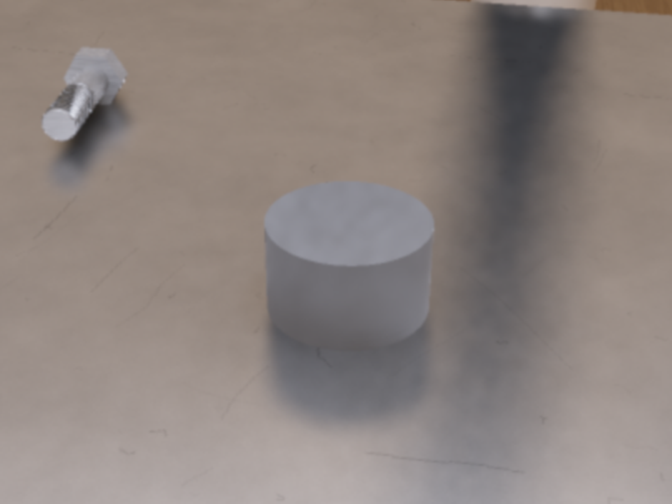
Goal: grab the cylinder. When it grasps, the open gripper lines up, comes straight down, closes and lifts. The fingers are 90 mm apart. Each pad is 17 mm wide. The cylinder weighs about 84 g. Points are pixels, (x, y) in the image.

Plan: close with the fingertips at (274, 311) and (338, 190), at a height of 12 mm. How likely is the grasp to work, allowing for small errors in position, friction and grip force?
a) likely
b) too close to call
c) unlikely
b
